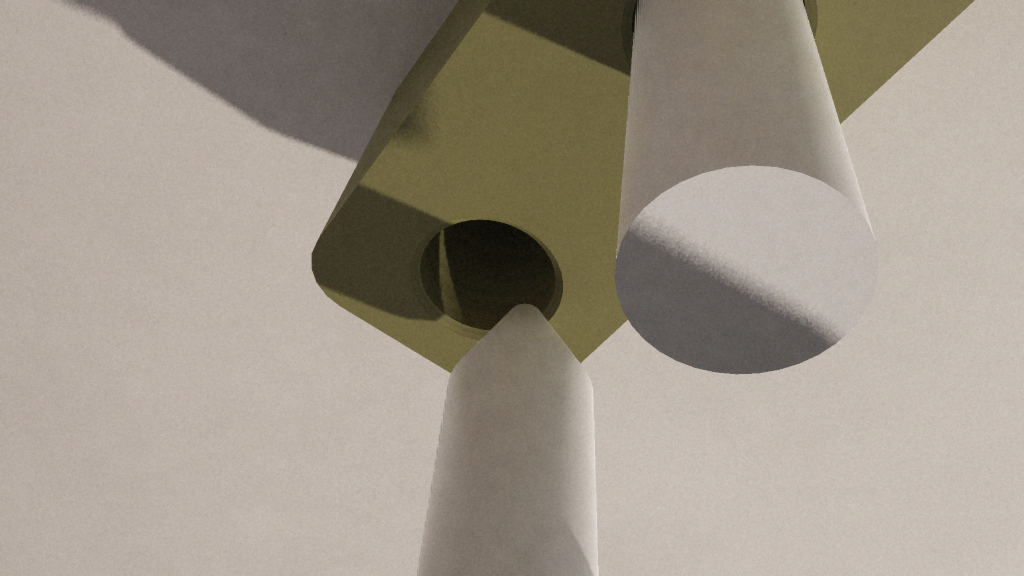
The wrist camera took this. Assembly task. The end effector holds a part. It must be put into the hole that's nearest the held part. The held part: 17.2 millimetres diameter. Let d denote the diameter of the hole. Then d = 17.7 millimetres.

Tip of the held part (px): (525, 317)
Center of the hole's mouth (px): (486, 282)
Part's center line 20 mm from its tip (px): (518, 422)
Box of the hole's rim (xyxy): [418, 224, 554, 335]
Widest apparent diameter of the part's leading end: 33 px
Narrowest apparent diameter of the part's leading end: 26 px
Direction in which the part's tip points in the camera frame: [0.05, -0.58, 0.82]
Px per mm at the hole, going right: 7.8
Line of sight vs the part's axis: 37°
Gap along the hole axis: 0.3 mm
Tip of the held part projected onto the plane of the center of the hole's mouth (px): (525, 315)

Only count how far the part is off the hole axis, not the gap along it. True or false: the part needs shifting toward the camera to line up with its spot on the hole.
True

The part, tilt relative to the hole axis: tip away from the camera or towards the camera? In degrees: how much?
3° away

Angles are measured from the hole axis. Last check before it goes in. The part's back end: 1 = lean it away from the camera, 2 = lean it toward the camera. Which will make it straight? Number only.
1

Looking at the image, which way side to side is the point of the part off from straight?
Left

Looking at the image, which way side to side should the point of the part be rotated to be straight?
Right
